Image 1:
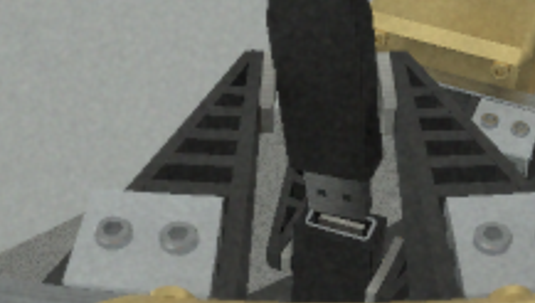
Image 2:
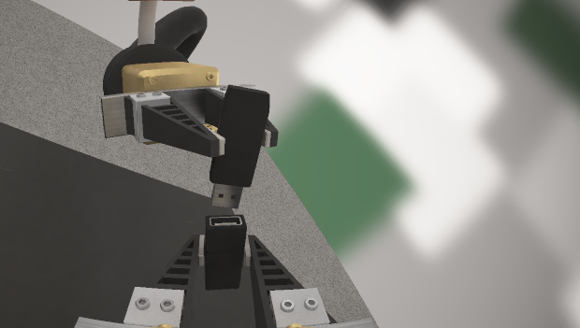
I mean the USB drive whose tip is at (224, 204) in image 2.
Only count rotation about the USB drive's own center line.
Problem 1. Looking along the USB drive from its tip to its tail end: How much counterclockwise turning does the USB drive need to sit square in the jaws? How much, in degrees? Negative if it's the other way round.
-24
